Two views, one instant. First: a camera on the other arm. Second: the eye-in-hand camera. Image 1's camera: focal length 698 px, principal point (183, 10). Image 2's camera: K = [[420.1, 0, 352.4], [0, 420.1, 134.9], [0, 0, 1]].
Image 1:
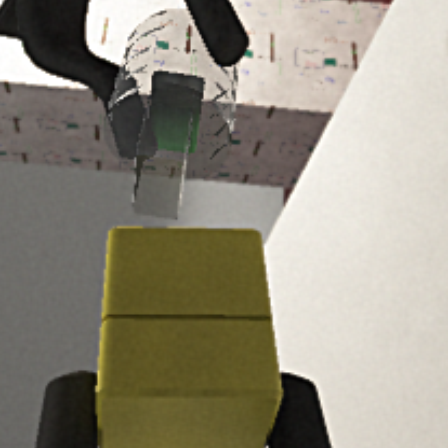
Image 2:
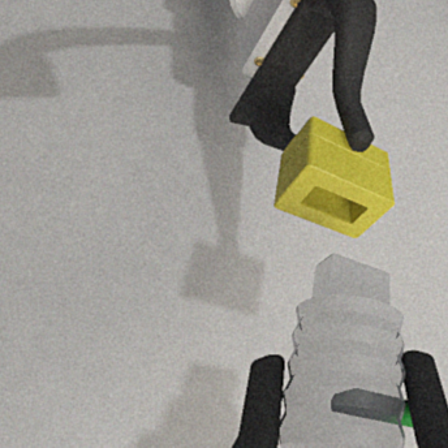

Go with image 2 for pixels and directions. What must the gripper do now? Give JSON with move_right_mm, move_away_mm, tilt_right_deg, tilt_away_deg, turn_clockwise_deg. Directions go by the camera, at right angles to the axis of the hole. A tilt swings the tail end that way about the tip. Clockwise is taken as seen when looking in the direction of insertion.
{"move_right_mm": -5.3, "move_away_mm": 0.9, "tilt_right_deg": 5, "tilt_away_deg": -7, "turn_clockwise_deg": 1}
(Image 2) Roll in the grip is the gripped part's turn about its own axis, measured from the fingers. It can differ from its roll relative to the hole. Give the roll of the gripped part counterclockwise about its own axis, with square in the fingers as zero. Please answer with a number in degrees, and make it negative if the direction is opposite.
-29
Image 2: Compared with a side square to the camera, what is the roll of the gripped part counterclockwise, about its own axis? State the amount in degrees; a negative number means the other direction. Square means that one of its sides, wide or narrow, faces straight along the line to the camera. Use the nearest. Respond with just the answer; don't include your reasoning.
-31
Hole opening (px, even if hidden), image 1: (179, 286)
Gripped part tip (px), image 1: (157, 188)
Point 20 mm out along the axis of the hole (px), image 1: (177, 187)
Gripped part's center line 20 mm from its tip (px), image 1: (171, 113)
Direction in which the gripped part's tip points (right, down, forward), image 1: [-0.12, 0.61, -0.79]
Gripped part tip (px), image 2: (353, 268)
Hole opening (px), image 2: (334, 205)
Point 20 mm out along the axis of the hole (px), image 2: (334, 261)
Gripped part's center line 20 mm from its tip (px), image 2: (347, 347)
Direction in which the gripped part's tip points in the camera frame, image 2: [0.07, -0.73, 0.68]
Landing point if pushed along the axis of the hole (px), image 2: (351, 203)
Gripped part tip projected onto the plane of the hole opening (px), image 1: (156, 300)
